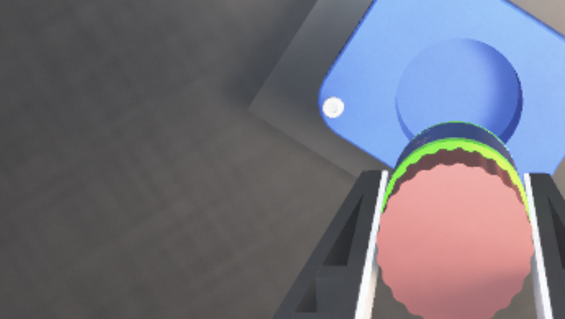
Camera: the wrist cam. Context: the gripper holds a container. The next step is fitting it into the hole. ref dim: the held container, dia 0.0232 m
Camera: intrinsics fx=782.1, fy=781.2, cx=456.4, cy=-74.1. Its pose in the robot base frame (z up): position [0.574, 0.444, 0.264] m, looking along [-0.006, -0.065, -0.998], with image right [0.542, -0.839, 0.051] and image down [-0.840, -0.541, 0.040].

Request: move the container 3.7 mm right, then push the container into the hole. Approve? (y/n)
No. Swing the container's rear end 8.2° farther from the camera, pivoting on its leading end. Then make that move, and slide it straight in.

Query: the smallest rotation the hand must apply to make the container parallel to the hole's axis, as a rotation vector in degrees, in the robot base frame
[7, -5, 0]

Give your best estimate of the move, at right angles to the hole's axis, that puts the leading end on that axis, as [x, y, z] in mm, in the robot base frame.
[4.3, -1.1, 0.0]

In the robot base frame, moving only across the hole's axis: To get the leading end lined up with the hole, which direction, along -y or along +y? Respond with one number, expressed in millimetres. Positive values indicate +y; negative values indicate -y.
-1.1

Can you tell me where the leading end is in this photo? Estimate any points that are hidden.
(455, 182)

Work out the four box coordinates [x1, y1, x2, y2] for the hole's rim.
[395, 38, 522, 164]

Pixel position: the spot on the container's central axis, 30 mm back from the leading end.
(455, 229)

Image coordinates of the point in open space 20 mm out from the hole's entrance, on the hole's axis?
(464, 125)

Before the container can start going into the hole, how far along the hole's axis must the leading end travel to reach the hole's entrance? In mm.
45.8 mm

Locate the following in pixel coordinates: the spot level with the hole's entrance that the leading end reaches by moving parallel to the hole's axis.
(446, 113)

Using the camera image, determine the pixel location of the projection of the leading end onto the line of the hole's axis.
(472, 166)
